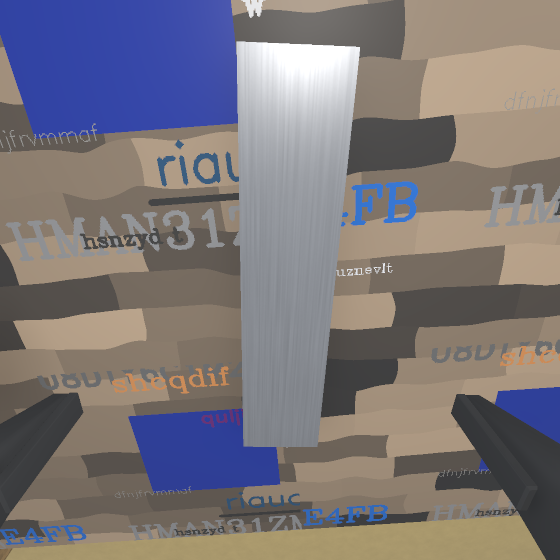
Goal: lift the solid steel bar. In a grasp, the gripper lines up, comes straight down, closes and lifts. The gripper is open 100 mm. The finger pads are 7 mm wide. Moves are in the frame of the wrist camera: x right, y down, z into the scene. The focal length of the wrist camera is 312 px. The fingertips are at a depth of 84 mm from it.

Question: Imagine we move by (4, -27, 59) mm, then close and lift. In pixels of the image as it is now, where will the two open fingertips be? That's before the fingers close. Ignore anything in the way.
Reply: (172, 292) and (391, 295)

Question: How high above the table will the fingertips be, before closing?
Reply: 20 mm

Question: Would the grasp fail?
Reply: Yes

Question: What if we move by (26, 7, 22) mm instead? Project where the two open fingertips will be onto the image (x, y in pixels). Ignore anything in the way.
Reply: (200, 397) and (492, 398)

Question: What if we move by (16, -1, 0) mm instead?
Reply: (140, 399) and (509, 400)

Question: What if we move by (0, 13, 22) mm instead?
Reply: (121, 415) and (416, 416)

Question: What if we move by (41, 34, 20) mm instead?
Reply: (245, 480) and (542, 479)

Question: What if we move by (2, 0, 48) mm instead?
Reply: (160, 357) and (396, 358)

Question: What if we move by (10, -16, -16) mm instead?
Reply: (81, 356) and (536, 359)

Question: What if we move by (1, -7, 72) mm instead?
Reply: (175, 331) and (375, 333)
